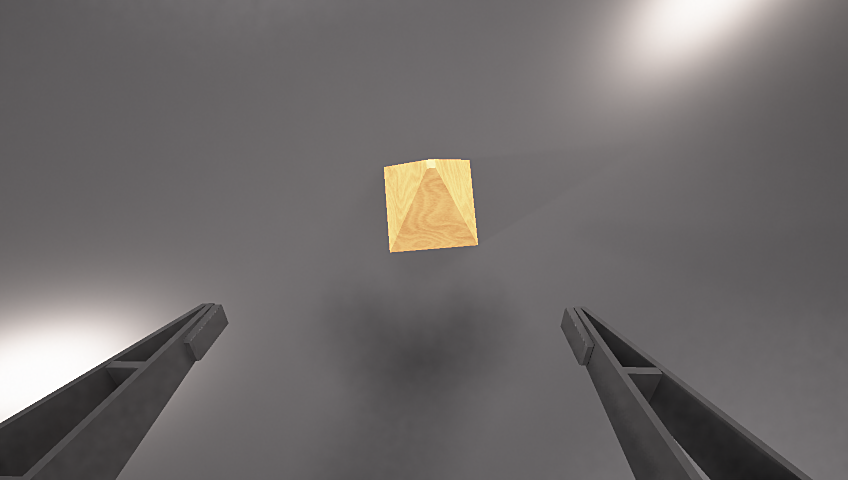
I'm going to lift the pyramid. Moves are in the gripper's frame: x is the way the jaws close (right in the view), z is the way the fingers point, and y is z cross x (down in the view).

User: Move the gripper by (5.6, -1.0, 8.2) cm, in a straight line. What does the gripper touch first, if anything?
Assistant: The pyramid
